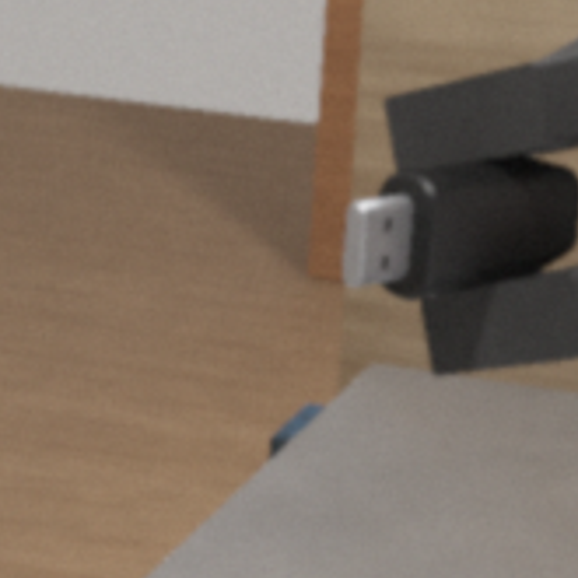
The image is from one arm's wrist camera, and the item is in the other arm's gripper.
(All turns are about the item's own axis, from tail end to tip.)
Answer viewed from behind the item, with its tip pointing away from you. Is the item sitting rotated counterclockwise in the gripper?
yes
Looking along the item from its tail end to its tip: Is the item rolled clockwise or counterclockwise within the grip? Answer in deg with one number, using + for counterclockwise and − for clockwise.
20
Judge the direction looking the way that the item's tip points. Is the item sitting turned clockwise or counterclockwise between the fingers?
counterclockwise
